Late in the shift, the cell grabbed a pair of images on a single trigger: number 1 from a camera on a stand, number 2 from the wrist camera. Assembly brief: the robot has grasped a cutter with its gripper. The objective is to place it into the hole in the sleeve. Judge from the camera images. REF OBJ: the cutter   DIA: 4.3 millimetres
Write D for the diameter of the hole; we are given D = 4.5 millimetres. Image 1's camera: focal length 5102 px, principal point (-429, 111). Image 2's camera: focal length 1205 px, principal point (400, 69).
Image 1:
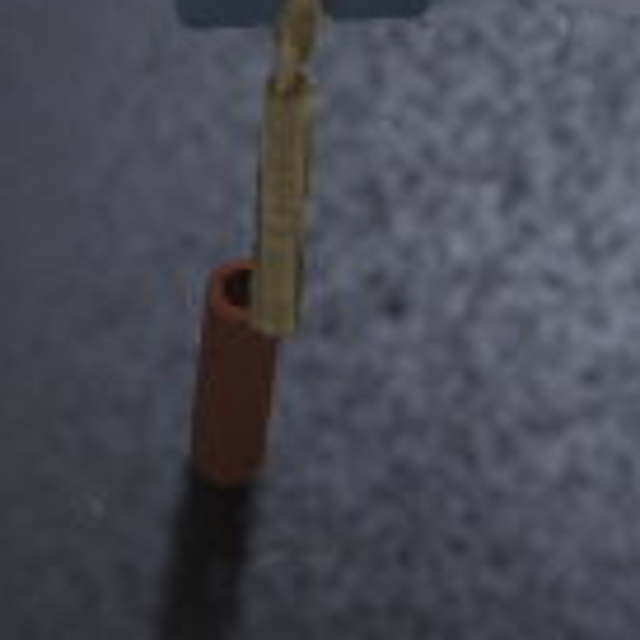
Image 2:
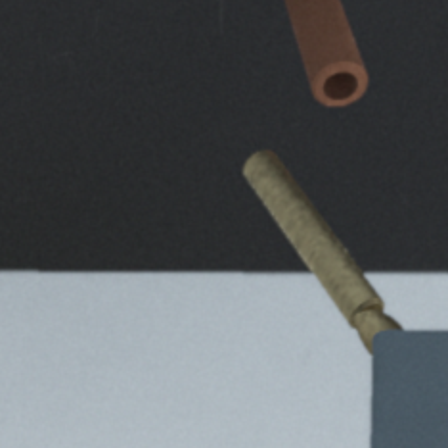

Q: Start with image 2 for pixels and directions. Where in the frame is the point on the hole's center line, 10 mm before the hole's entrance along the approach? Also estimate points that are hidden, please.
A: (358, 138)

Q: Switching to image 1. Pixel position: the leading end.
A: (273, 324)

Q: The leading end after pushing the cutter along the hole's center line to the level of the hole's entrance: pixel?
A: (263, 397)

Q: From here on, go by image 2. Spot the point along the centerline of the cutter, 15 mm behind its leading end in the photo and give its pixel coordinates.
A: (319, 246)

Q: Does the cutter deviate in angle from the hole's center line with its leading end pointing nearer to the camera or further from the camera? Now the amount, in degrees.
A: 4° nearer

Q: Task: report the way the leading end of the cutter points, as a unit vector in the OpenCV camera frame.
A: [-0.51, -0.55, 0.66]

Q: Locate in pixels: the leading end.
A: (259, 163)

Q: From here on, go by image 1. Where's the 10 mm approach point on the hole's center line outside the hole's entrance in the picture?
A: (253, 222)

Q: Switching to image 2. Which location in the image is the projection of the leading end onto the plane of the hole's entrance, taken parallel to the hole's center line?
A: (244, 102)

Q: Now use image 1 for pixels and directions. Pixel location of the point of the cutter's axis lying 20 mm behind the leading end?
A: (285, 138)

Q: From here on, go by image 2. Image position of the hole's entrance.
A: (340, 86)

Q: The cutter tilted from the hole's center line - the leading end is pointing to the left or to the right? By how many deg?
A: 16° left

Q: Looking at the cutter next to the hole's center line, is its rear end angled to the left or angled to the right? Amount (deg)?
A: 16° right

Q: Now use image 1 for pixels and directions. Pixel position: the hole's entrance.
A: (246, 288)

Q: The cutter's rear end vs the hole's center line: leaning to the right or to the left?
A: left

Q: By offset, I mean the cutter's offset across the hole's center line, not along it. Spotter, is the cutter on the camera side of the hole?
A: Yes

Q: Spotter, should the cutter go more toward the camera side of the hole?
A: No
